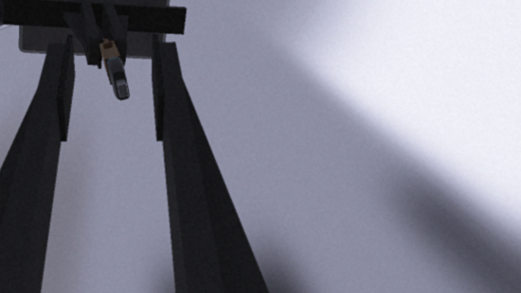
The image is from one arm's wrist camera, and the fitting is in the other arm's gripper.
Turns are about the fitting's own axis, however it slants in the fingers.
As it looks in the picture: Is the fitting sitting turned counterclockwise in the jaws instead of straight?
Yes
